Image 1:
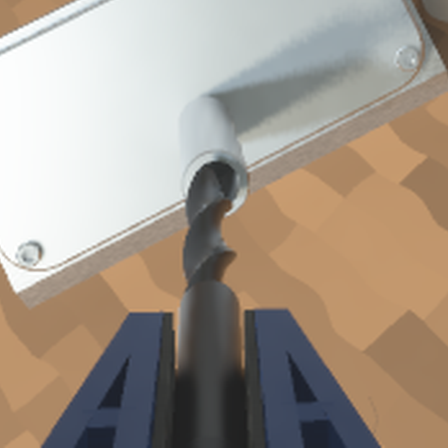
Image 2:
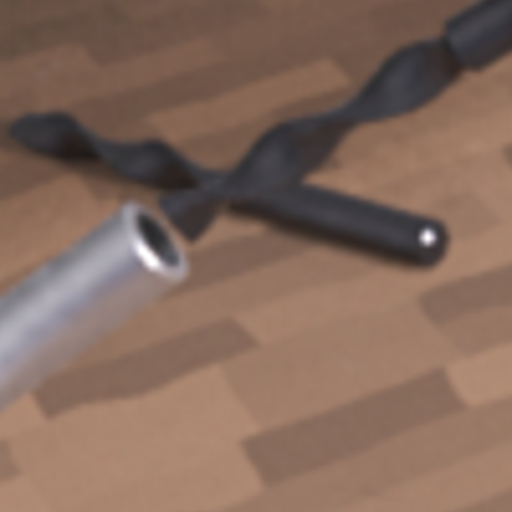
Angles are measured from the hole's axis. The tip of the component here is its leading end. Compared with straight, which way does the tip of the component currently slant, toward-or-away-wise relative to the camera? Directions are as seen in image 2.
Away from the camera

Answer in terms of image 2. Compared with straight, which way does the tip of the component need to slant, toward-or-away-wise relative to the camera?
Toward the camera

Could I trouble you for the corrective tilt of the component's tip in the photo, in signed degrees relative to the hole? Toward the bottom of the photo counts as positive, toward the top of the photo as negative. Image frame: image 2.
+5°

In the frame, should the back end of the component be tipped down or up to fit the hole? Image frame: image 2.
up

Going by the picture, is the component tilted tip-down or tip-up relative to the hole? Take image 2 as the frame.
tip-up

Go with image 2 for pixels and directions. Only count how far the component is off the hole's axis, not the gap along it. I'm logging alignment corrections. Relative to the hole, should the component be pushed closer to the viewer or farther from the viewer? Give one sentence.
It should be pushed farther from the viewer.

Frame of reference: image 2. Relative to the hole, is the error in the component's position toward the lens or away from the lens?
Toward the lens
